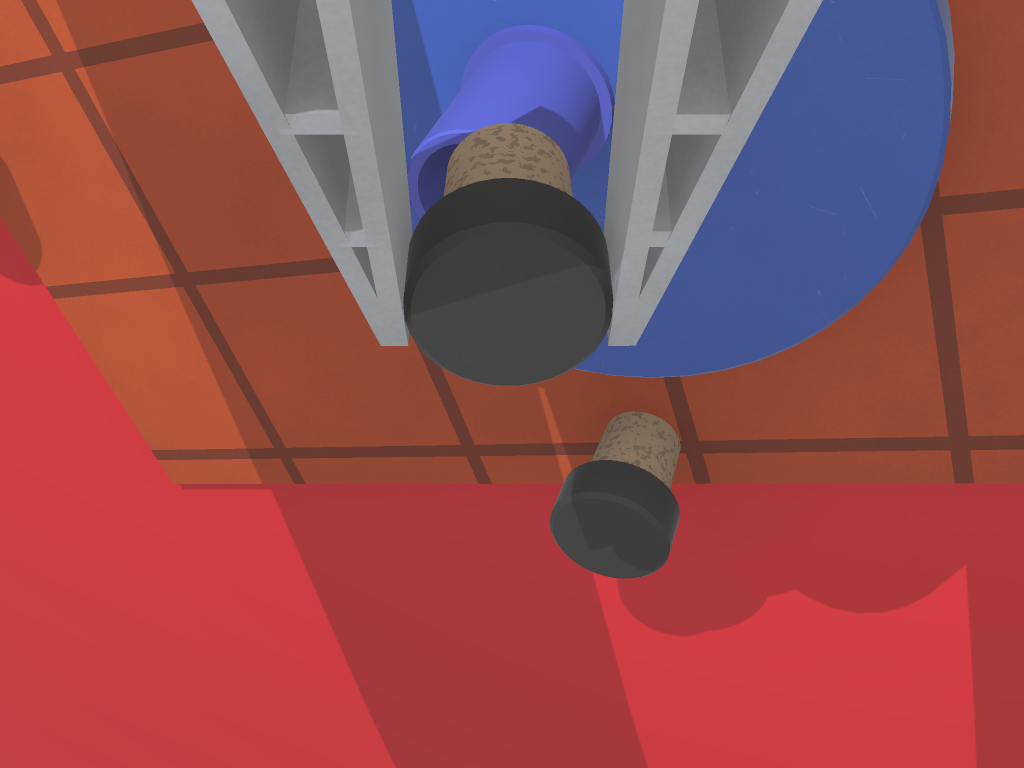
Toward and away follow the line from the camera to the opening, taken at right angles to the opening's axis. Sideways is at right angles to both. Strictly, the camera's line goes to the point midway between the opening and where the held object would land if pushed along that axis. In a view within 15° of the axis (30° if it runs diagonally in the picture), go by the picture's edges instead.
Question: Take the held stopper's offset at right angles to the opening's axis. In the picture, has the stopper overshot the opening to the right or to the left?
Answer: It has overshot to the right.
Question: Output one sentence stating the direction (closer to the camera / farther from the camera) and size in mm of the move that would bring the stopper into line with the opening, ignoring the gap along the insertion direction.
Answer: Move it 12.7 mm farther from the camera.
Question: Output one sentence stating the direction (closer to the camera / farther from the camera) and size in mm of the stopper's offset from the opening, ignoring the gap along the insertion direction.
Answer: The stopper is 12.7 mm closer to the camera.
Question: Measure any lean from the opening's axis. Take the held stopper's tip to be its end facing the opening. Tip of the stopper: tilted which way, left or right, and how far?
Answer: 17° to the left
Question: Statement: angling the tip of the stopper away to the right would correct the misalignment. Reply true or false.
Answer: true
